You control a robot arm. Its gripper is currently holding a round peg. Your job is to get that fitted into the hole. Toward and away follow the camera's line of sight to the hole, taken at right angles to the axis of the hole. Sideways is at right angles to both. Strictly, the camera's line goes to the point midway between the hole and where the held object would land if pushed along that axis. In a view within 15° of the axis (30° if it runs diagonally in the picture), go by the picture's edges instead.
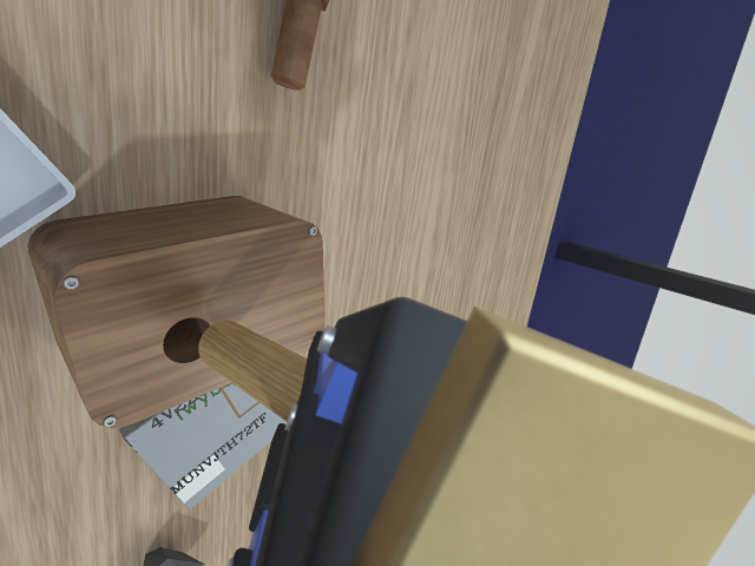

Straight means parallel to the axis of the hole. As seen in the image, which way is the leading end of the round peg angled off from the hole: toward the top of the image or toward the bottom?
bottom

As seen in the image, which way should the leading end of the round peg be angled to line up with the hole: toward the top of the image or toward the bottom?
top

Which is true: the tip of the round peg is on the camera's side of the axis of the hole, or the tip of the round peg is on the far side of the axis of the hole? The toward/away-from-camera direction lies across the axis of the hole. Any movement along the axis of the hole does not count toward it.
Far side

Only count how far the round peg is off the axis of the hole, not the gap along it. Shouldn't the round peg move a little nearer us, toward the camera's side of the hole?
Yes
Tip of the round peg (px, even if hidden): [220, 342]
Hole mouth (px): [189, 340]
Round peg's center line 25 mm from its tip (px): [254, 363]
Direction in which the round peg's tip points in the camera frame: [-0.70, -0.19, 0.69]
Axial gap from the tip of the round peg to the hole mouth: 1.29 cm
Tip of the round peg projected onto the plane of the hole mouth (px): [206, 329]
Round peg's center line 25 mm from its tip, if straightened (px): [252, 372]
